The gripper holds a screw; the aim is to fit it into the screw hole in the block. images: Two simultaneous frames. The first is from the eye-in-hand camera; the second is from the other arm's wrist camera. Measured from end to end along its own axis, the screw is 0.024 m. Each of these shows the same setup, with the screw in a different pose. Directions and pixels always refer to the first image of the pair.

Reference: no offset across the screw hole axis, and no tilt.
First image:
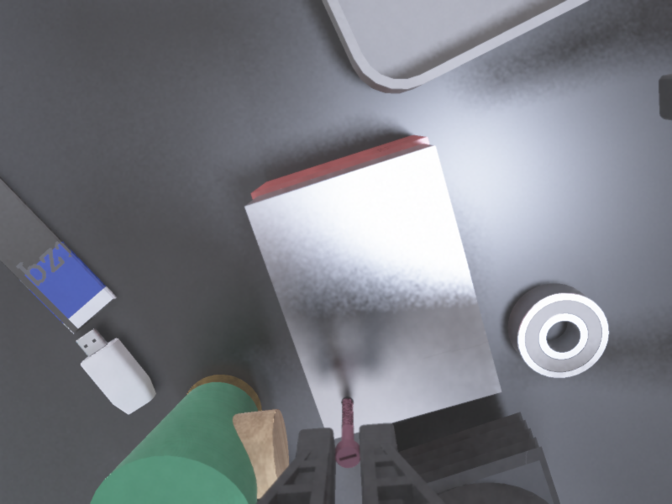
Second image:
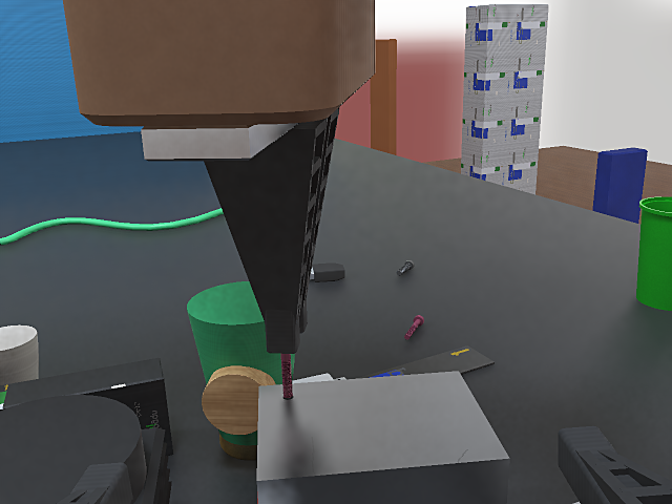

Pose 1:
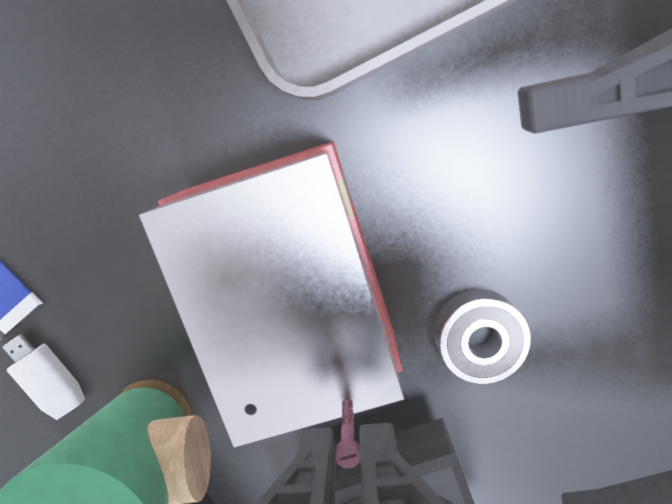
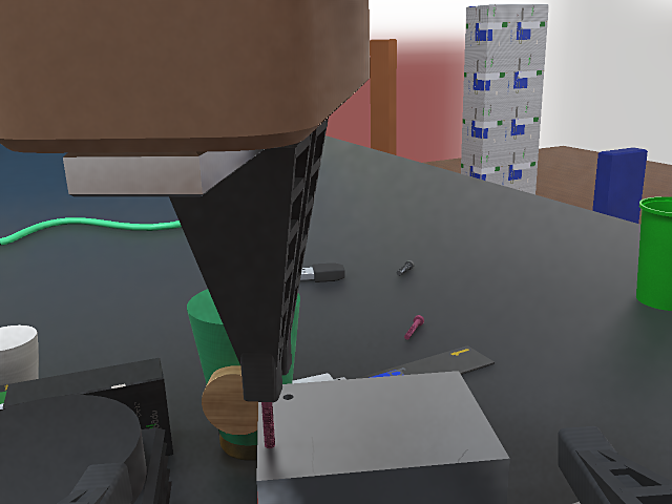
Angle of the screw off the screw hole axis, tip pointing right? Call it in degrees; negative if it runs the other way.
0
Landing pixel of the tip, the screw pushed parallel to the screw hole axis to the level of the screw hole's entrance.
x=347, y=402
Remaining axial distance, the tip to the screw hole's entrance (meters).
0.0002 m

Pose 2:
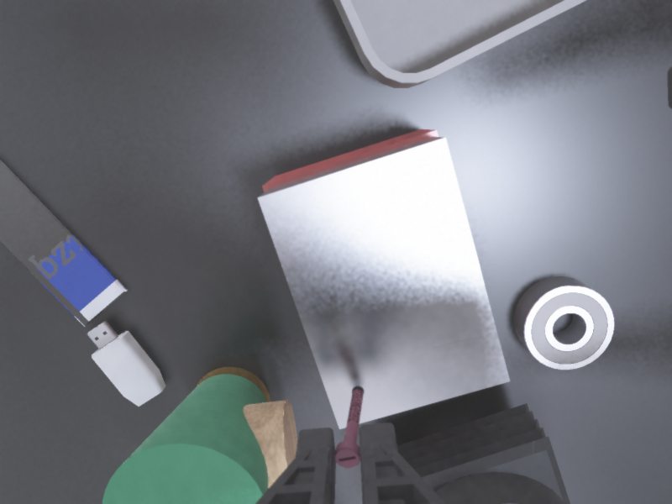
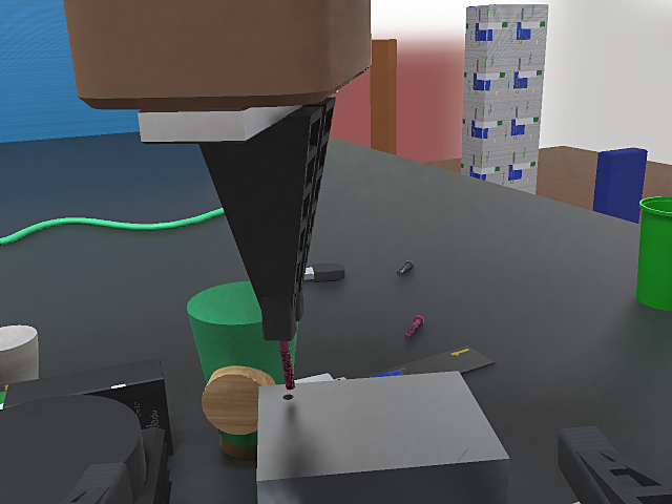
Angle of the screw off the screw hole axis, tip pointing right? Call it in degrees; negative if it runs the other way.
7
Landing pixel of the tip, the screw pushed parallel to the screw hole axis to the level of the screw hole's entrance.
x=357, y=388
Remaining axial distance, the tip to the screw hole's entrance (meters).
0.0031 m

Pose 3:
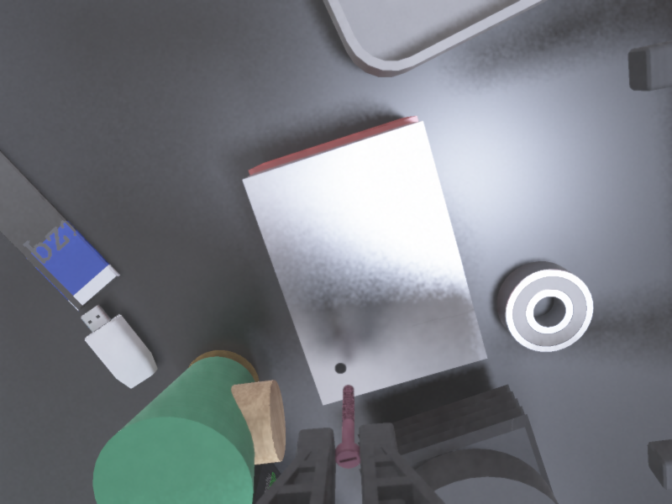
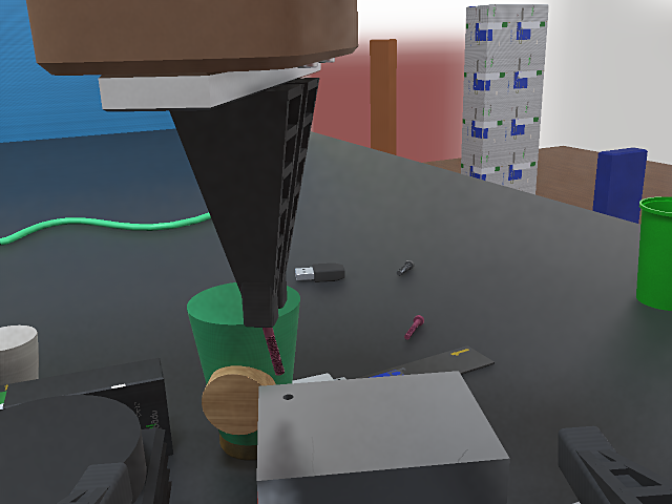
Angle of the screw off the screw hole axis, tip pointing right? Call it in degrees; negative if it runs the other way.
0
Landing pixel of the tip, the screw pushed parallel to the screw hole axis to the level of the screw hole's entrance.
x=348, y=373
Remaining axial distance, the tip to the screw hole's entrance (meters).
0.0092 m

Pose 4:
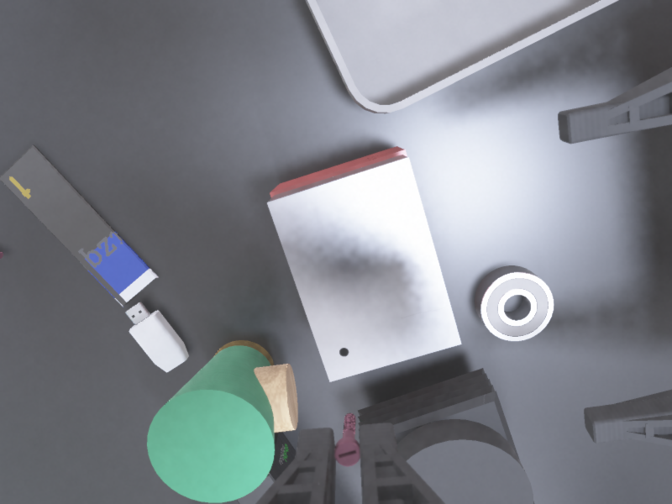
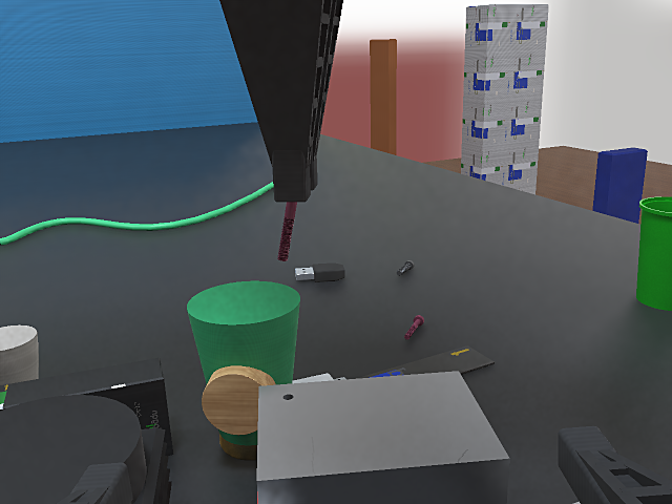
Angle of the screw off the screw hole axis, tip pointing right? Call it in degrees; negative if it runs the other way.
2
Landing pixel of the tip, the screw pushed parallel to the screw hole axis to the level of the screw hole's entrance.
x=349, y=348
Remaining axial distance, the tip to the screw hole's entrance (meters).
0.0454 m

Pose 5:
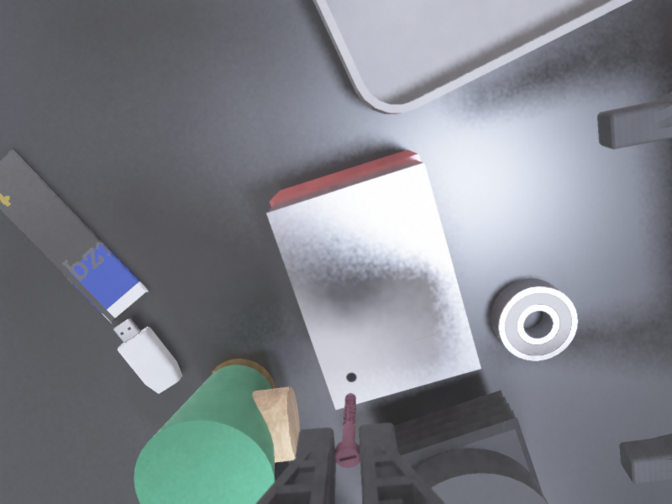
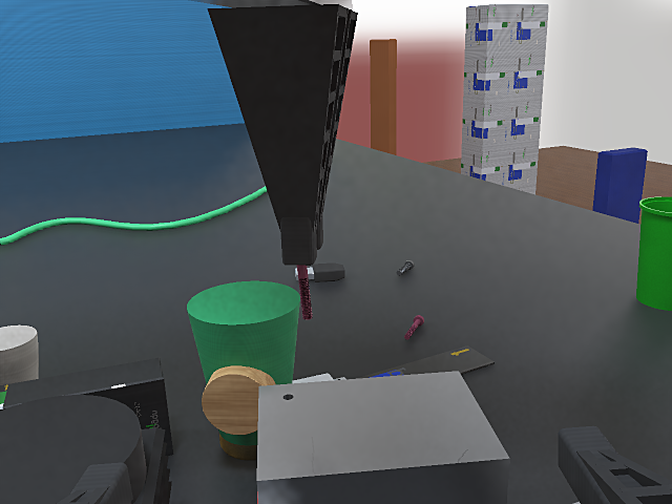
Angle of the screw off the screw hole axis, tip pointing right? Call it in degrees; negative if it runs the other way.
2
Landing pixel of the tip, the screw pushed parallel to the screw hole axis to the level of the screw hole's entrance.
x=349, y=355
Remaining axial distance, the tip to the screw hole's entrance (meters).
0.0267 m
